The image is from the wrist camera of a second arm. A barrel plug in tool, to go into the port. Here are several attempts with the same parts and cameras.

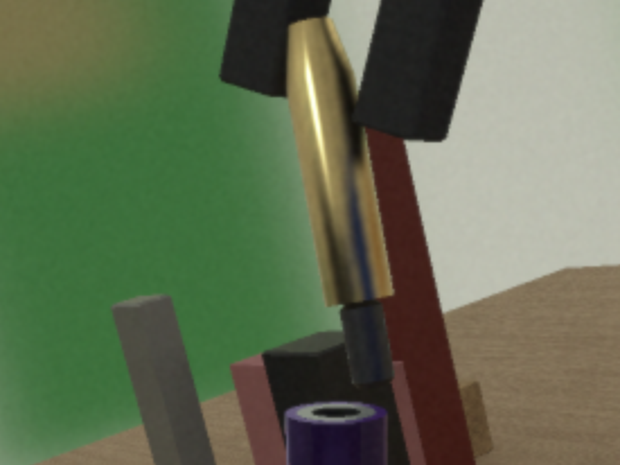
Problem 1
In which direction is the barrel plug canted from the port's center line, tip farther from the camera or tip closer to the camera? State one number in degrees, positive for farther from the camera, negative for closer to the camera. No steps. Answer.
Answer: -6

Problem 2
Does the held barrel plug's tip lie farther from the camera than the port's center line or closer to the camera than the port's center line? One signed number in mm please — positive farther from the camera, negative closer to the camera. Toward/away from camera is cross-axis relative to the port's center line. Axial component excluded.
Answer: 8.5

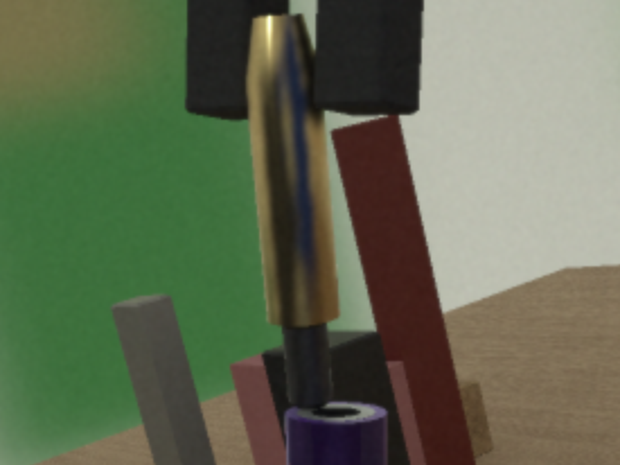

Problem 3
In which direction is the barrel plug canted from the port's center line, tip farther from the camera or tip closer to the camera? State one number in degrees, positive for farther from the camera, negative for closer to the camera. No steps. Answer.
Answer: 5

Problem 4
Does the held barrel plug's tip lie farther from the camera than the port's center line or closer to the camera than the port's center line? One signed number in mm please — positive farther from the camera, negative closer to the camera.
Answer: 2.9

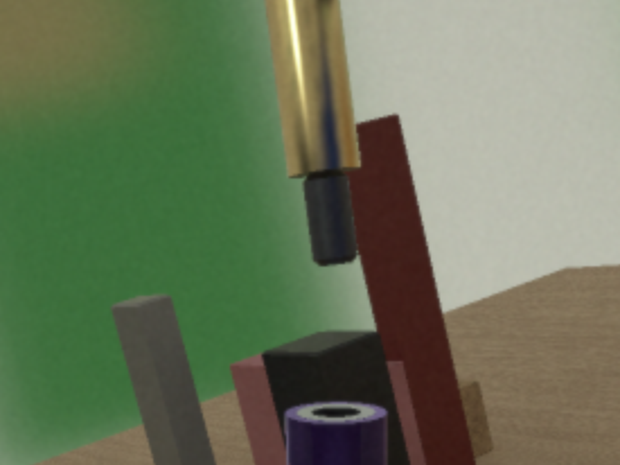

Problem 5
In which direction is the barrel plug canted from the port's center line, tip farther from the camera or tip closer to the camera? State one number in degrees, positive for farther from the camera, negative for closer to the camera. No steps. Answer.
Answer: -5

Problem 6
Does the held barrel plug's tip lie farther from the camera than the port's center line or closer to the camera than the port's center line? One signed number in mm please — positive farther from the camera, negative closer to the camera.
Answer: 3.3

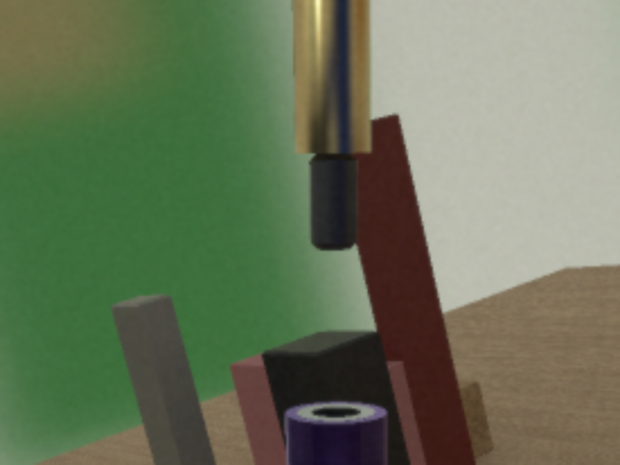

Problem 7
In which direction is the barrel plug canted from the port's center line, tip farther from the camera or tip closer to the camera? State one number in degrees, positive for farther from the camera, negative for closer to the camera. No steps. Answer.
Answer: 0

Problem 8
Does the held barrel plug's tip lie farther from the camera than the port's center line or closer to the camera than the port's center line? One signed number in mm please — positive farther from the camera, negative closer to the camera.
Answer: 0.0

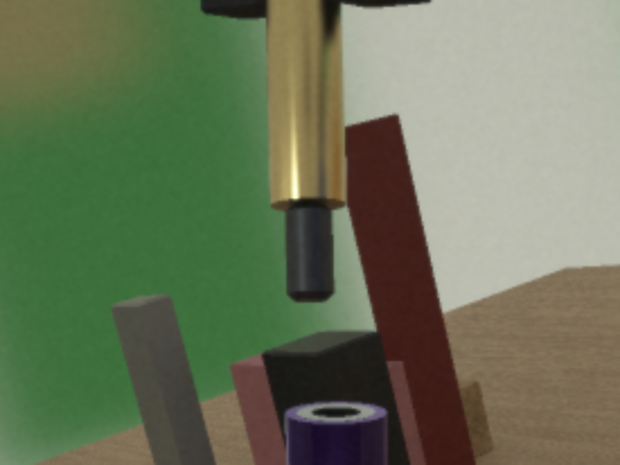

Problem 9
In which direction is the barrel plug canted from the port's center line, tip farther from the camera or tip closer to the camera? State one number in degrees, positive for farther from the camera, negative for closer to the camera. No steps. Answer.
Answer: -14

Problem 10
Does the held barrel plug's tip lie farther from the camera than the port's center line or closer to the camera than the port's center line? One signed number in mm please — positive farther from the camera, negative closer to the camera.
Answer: -4.6
